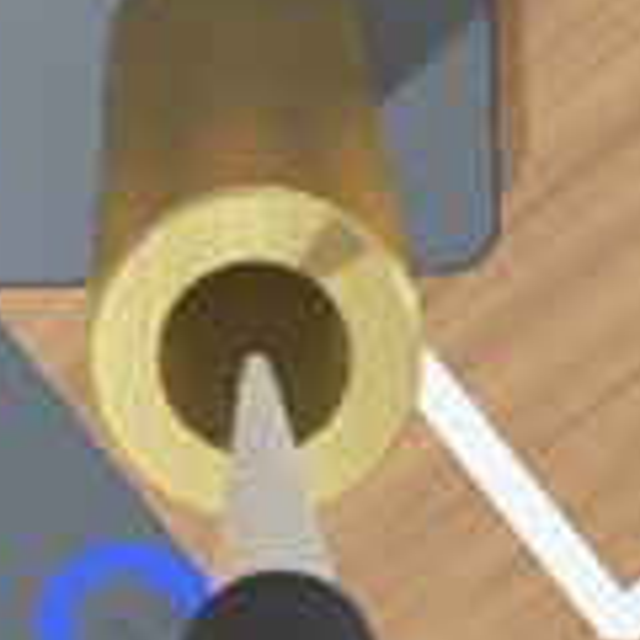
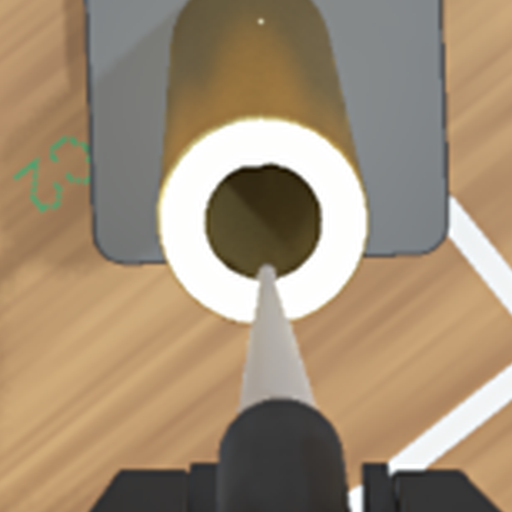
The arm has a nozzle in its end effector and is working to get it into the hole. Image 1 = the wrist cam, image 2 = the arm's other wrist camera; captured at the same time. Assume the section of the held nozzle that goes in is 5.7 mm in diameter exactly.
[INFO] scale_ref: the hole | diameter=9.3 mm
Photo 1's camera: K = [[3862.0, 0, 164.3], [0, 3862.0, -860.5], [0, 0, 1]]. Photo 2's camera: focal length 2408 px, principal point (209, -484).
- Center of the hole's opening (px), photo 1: (254, 358)
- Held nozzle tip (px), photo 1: (256, 367)
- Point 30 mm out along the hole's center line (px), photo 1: (272, 599)
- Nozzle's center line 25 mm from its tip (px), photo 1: (272, 572)
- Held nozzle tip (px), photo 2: (266, 273)
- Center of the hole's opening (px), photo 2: (263, 221)
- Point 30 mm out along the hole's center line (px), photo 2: (274, 360)
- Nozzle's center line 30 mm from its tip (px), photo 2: (278, 430)
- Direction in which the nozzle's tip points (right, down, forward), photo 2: [0.00, 0.00, 1.00]
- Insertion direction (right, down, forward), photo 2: [0.00, 0.00, 1.00]
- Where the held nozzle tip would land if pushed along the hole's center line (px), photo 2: (264, 244)
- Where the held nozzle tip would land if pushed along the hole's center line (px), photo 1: (253, 320)
